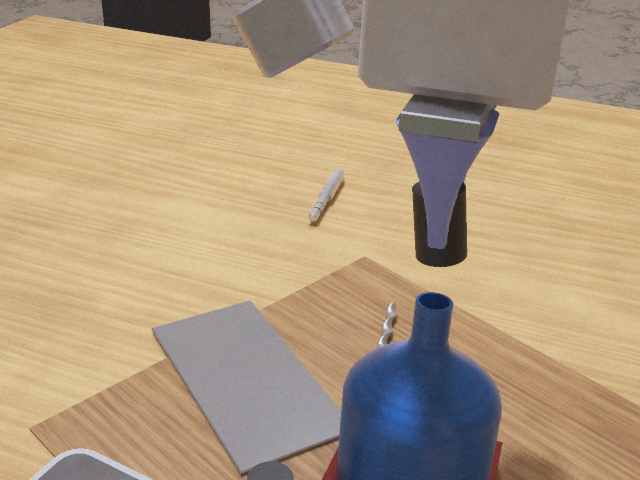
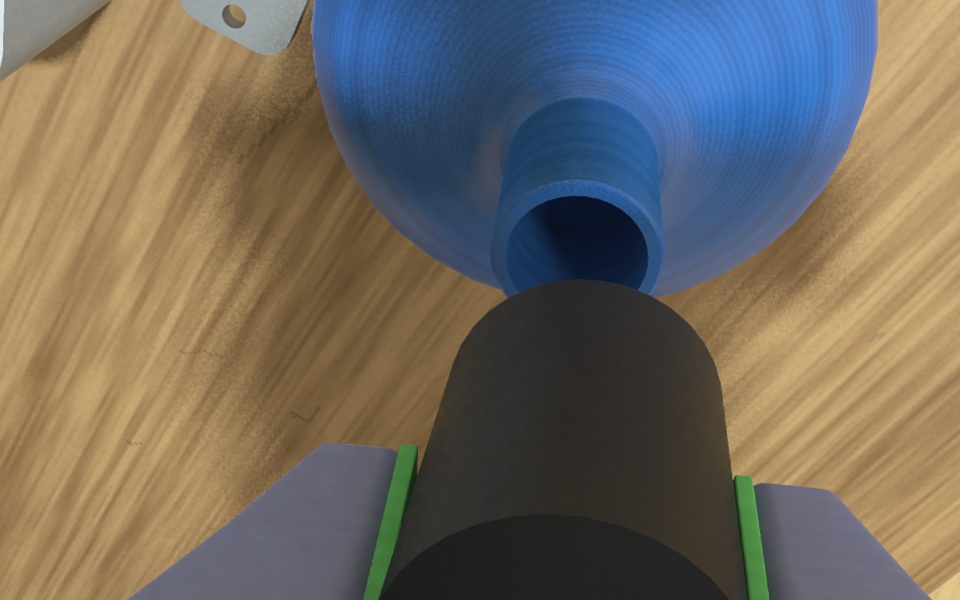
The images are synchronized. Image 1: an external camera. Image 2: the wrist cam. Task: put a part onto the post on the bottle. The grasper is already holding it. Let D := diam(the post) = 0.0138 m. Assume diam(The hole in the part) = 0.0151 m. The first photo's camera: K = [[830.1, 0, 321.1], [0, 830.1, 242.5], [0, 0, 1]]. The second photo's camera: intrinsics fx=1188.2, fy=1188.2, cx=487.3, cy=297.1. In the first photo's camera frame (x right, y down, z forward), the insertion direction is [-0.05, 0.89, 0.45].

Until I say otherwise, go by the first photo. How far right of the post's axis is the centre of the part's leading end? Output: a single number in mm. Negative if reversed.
0.2

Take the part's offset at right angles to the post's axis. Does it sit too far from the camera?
Yes.

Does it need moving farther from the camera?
No.
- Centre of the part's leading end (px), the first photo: [441, 255]
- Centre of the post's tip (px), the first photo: [434, 301]
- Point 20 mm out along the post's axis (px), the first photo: [441, 252]
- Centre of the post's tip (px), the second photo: [576, 258]
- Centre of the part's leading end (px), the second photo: [583, 402]
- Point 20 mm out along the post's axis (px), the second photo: [567, 416]
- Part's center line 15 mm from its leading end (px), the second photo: [571, 536]
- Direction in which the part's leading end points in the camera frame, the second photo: [0.12, -0.41, 0.90]
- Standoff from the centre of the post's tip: 18.2 mm
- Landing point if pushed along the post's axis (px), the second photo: [589, 261]
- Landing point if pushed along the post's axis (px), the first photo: [435, 299]
